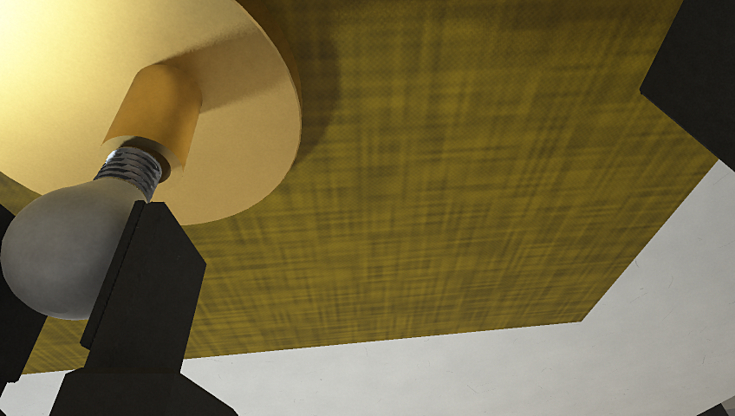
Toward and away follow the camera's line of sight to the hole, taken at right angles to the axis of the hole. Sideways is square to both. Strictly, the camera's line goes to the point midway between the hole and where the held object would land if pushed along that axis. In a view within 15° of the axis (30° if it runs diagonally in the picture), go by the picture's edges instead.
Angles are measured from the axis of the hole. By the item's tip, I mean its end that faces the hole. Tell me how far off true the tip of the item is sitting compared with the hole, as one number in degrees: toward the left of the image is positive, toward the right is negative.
-5°

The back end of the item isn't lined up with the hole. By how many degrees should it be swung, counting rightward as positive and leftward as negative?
+5°

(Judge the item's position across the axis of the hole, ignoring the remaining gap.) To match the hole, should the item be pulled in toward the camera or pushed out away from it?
Pushed out

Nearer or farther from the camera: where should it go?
farther

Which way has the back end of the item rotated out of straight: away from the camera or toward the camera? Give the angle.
Toward the camera, 4°

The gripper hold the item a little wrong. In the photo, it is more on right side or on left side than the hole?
Left side
